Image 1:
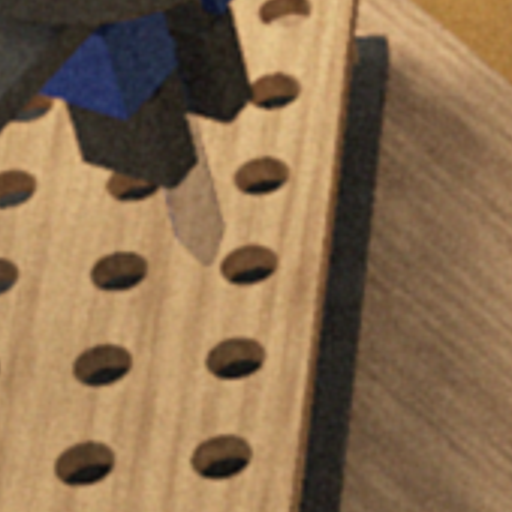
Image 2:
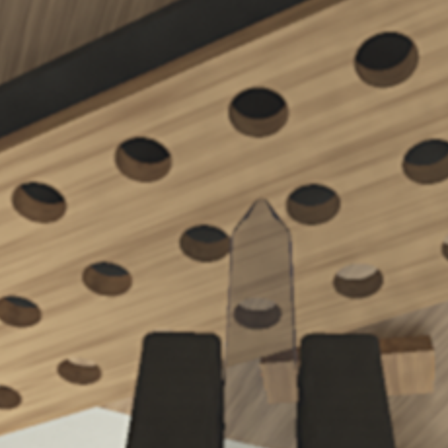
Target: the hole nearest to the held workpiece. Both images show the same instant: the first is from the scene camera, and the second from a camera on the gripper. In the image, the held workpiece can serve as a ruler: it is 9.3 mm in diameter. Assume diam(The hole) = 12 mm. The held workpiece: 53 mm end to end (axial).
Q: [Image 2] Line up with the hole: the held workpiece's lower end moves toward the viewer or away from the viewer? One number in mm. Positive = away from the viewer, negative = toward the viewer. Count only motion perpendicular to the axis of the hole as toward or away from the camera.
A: 0.3
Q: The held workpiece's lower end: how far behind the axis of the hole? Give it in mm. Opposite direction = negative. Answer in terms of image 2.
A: -0.3
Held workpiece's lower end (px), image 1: [208, 262]
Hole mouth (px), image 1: [235, 358]
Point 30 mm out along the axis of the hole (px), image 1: [206, 249]
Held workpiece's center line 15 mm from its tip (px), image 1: [193, 205]
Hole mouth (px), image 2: [258, 112]
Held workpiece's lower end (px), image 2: [261, 203]
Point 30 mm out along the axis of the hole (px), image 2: [257, 216]
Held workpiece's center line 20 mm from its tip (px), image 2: [261, 295]
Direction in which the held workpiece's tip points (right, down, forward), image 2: [0.01, -0.60, 0.80]
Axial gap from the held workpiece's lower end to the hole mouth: 27.2 mm
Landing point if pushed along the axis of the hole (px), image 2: [261, 111]
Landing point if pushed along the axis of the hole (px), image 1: [235, 361]
